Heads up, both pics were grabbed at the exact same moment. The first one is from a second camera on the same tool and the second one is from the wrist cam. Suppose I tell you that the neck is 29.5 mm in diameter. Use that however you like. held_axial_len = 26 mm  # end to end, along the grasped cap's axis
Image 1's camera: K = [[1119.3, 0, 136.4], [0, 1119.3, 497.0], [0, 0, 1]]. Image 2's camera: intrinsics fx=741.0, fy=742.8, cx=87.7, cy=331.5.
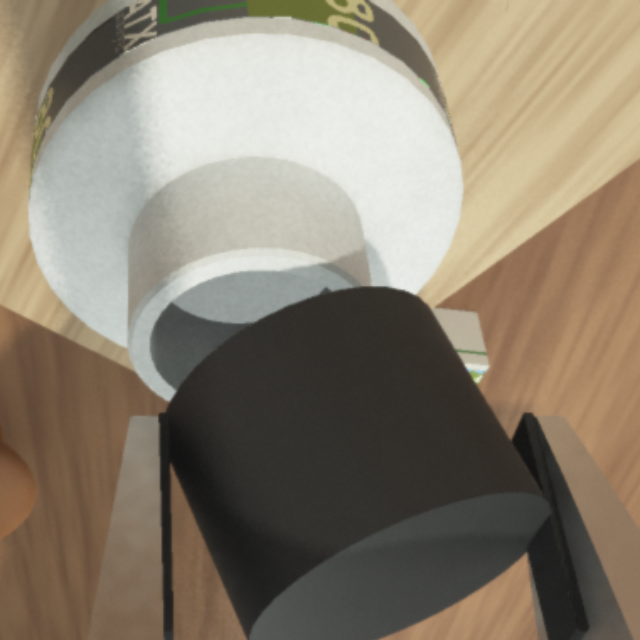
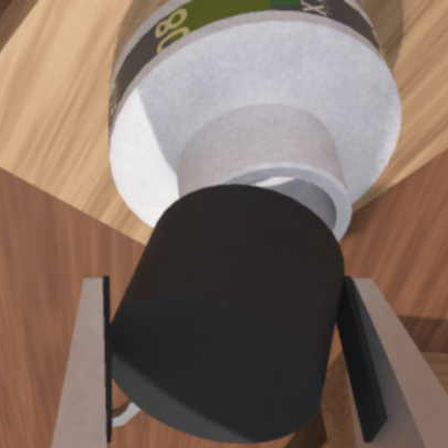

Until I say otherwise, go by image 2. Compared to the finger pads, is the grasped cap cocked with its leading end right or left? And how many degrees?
Right, 20 degrees
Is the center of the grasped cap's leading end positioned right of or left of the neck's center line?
Left
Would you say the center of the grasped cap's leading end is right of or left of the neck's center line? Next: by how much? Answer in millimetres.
Left, 5 mm
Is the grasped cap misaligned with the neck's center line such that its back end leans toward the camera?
Yes
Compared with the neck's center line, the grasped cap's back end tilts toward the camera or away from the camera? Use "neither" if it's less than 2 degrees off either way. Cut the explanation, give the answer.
Toward
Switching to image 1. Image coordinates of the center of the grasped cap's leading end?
(297, 386)
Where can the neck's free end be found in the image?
(251, 344)
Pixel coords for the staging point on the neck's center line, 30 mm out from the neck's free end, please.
(268, 563)
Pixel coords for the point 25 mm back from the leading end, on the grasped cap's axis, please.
(394, 575)
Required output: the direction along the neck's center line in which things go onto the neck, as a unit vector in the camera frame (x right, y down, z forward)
[0.00, -0.83, 0.56]
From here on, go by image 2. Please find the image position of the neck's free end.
(266, 228)
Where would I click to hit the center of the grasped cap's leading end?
(243, 263)
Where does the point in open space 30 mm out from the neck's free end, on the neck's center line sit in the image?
(293, 371)
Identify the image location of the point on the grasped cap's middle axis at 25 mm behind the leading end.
(209, 370)
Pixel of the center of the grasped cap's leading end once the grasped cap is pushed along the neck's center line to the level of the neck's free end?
(238, 232)
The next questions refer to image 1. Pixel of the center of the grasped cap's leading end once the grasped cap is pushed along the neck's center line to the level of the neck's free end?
(292, 338)
